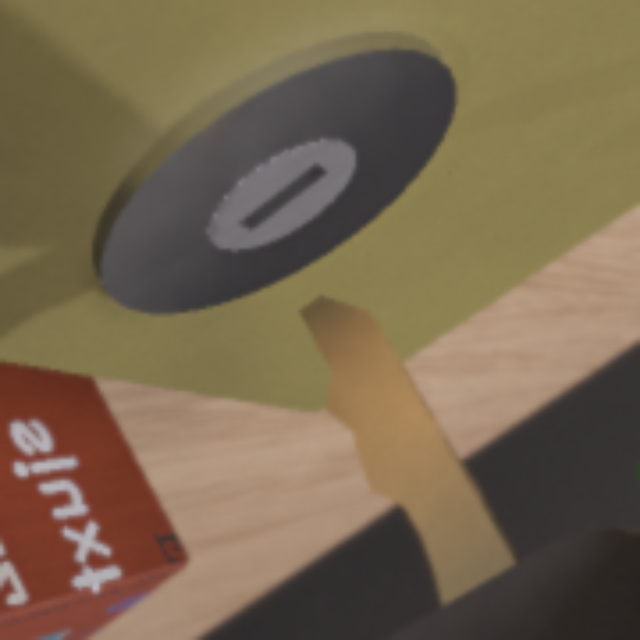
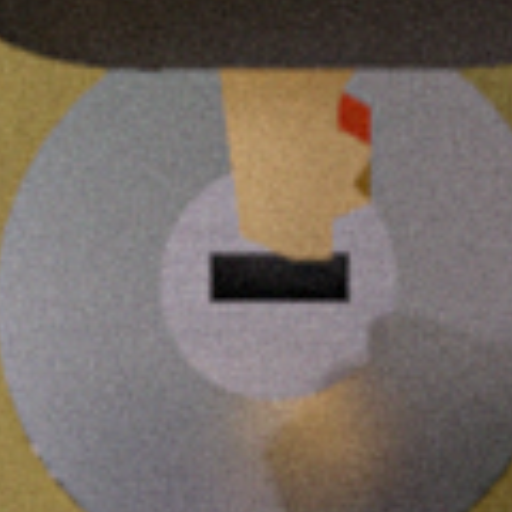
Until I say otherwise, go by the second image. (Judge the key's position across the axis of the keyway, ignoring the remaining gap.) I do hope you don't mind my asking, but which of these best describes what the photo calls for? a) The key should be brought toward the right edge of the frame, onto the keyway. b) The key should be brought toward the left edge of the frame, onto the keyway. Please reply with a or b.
b
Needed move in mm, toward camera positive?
-1.0 mm
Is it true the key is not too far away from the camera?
Yes
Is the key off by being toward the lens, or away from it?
Toward the lens, 1.0 mm.
